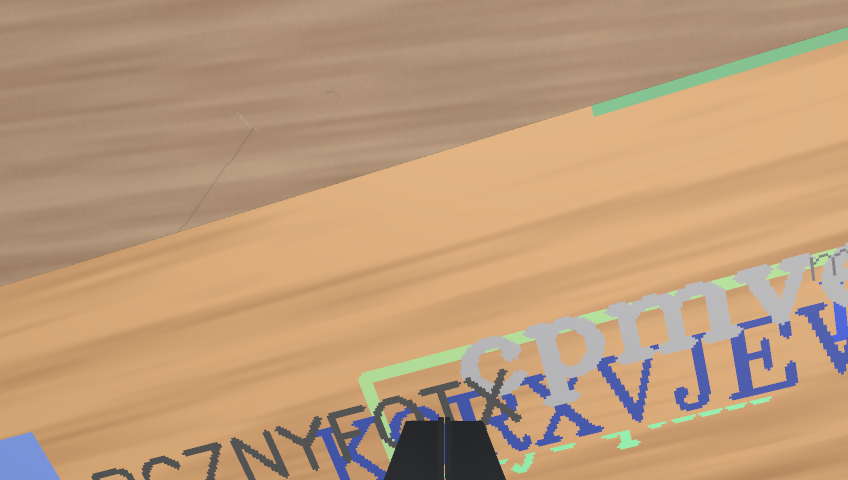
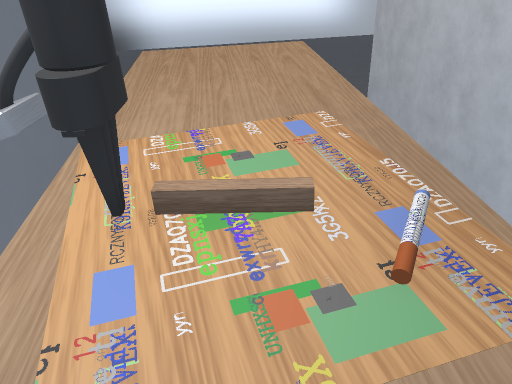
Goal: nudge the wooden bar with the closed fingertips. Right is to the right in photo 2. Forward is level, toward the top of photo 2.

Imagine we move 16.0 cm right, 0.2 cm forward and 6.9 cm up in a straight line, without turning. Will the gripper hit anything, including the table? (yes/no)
yes
